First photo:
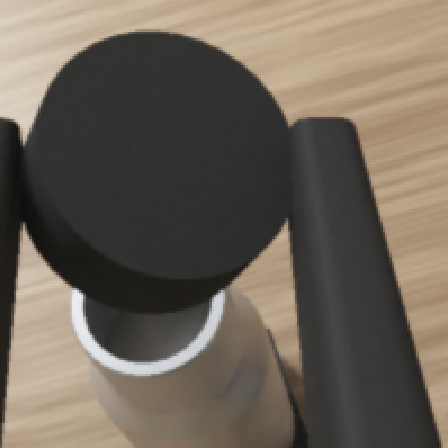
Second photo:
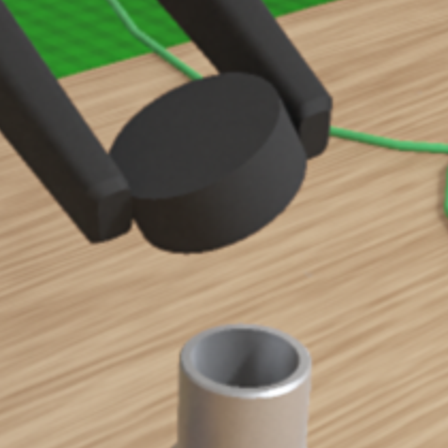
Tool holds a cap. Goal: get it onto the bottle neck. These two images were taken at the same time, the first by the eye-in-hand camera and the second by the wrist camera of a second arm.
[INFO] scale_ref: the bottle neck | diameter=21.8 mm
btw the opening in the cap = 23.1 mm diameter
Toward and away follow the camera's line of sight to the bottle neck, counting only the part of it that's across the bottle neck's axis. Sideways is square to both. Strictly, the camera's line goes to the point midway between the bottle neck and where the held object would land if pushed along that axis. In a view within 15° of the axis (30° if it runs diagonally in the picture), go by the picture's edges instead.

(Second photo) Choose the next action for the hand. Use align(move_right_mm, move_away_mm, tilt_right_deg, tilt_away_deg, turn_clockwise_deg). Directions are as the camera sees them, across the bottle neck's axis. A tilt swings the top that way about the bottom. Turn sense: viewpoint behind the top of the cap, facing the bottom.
align(4.8, 3.0, 24, 13, 0)
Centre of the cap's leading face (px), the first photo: x=140, y=194
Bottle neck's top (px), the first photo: x=146, y=300
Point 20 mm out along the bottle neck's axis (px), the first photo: x=114, y=241
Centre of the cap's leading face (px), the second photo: x=222, y=190
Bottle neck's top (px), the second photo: x=245, y=357
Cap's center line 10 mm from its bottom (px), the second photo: x=196, y=141
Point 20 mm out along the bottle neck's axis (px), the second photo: x=250, y=250
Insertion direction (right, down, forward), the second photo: [-0.05, 0.88, 0.48]
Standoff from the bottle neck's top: 32 mm
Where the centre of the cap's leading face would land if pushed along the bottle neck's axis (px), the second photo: x=215, y=366
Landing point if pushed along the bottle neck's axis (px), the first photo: x=188, y=296
